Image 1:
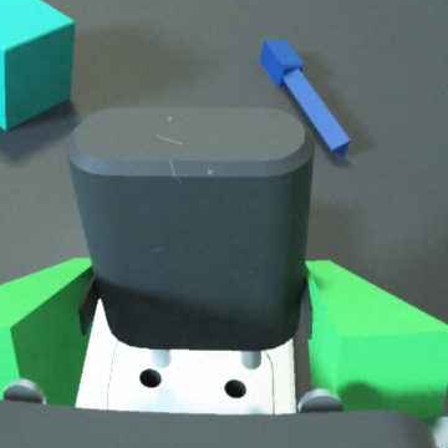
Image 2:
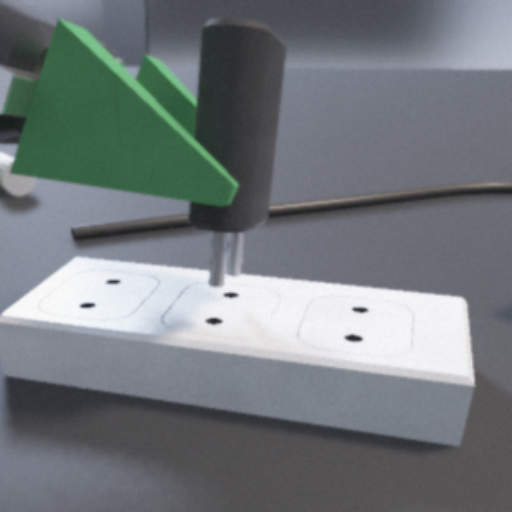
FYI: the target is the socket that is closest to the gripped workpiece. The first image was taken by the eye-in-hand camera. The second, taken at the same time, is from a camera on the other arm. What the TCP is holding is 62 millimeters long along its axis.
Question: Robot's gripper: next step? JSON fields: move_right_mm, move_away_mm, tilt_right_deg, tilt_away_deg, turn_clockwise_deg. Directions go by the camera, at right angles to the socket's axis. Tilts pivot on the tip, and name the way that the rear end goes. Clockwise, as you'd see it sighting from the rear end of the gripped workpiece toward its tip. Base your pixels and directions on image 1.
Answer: {"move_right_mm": -1.4, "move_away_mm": -1.1, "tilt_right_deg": 12, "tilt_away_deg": 1, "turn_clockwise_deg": 0}
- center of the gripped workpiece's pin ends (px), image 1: (206, 362)
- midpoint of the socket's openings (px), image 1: (193, 384)
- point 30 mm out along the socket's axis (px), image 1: (215, 307)
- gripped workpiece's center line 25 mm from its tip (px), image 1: (200, 289)
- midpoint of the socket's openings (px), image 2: (222, 307)
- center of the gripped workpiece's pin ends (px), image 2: (224, 281)
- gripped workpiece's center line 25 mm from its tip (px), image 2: (233, 187)
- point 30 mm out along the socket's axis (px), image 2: (224, 201)
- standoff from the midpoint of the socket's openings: 8.7 mm
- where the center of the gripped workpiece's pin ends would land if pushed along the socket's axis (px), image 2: (224, 310)
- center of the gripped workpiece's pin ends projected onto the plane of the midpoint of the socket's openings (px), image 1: (200, 381)
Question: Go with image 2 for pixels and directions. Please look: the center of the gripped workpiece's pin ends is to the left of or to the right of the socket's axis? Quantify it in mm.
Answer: 0.4 mm right
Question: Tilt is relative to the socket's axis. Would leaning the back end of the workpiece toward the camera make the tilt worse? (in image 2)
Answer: No
